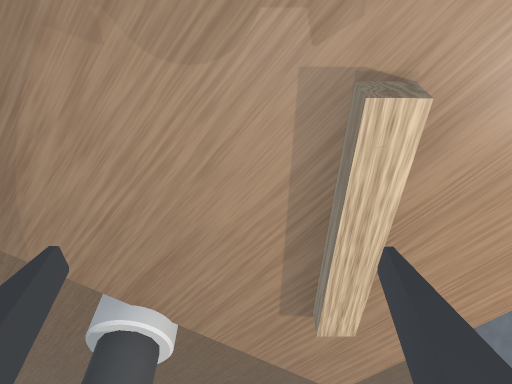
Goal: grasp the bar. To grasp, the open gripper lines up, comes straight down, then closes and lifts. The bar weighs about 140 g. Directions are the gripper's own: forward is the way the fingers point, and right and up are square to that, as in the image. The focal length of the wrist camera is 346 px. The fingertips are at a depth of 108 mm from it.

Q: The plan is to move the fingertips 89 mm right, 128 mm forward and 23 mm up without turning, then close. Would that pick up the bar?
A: No
